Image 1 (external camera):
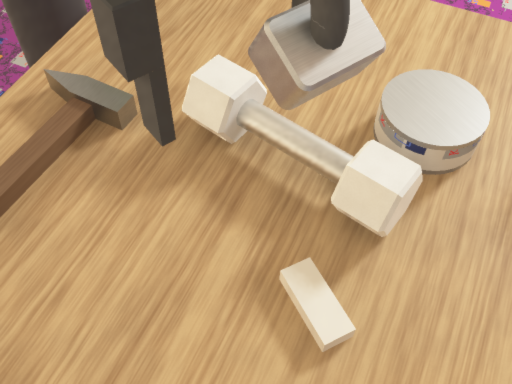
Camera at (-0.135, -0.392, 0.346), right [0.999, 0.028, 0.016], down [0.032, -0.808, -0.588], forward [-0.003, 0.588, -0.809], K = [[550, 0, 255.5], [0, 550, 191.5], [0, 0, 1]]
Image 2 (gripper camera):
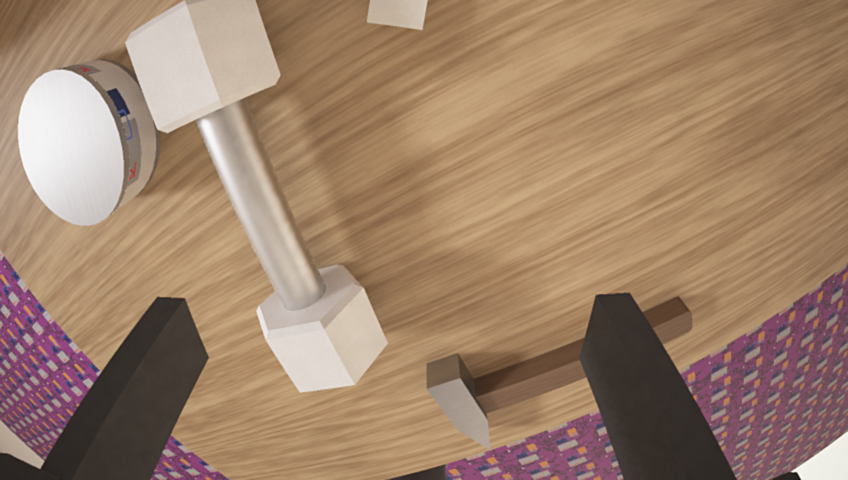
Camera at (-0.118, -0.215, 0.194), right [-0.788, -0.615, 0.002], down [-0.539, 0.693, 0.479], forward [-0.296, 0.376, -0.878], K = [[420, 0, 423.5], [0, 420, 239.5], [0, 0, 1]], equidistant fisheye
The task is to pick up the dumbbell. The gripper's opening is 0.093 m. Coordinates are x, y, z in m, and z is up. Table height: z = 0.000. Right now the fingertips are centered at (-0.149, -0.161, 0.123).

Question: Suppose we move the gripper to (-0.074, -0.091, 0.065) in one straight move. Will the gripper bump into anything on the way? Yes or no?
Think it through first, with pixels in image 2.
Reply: Path of the gripper's tip: (383, 331) to (151, 240)
Height above the table: 0.123 m to 0.065 m
Nothing is in the way.
Answer: No

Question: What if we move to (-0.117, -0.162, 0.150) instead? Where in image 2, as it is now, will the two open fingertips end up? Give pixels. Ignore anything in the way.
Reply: (31, 318) and (513, 341)

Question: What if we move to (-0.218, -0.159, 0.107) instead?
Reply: (417, 402) and (676, 379)
